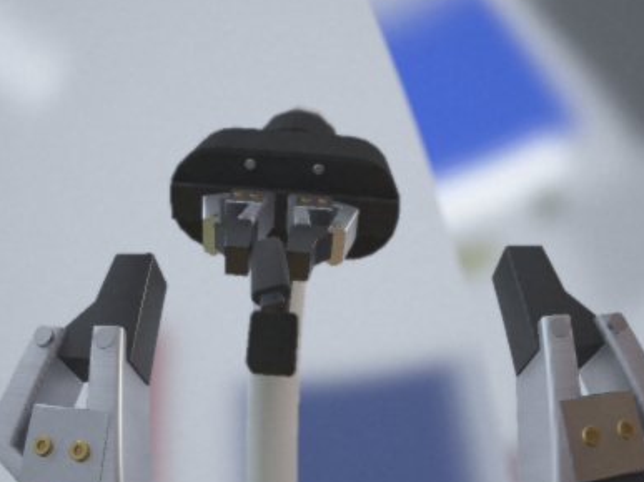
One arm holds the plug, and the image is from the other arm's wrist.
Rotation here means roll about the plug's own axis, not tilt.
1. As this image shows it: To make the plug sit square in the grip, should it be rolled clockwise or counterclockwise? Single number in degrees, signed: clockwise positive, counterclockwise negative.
19.0

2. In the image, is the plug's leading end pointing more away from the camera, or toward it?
toward

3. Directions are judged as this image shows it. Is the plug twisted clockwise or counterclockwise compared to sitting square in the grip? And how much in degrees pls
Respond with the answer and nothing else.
counterclockwise, 19.0 degrees
